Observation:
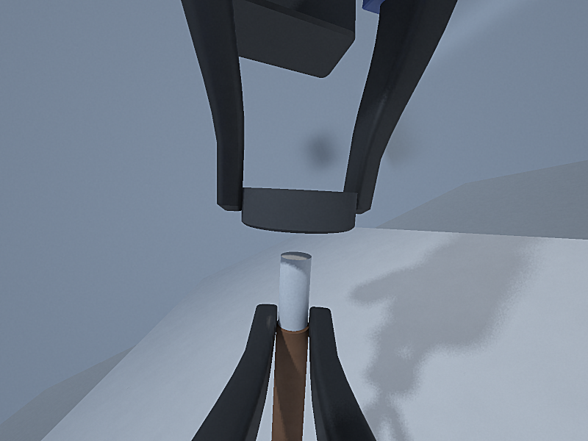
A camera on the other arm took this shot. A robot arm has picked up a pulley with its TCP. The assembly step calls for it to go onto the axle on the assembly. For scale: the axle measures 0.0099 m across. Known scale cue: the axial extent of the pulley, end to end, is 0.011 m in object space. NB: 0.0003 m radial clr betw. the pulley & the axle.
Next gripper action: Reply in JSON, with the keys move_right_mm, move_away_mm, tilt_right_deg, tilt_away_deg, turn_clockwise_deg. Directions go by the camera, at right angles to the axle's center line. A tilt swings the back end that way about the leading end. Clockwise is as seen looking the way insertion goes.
{"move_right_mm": 0.0, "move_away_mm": 0.0, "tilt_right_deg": 0, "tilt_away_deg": 0, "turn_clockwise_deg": 0}
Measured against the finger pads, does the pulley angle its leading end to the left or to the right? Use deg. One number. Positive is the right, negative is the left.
0
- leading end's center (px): (297, 224)
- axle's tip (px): (296, 255)
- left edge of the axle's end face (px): (280, 254)
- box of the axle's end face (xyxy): [280, 251, 311, 260]
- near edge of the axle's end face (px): (295, 260)
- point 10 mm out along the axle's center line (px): (297, 224)
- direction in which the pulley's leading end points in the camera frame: [-0.05, 0.99, 0.12]
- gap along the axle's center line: 10.2 mm
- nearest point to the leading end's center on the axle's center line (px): (297, 224)
